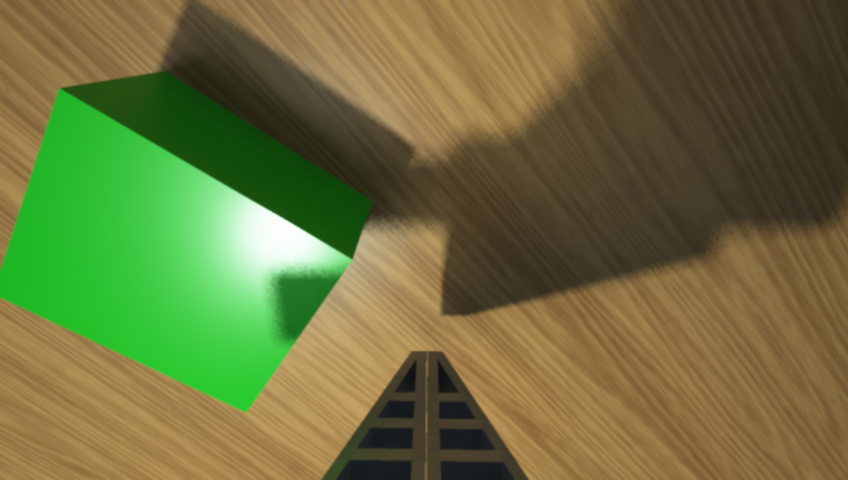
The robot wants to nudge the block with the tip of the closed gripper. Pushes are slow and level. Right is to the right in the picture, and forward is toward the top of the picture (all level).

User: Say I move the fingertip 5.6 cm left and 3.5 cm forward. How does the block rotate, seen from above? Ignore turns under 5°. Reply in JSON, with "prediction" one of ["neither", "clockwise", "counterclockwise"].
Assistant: {"prediction": "neither"}

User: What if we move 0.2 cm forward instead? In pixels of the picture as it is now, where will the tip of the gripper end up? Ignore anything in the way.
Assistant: (427, 362)

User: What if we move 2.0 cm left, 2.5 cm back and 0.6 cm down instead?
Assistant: (368, 412)
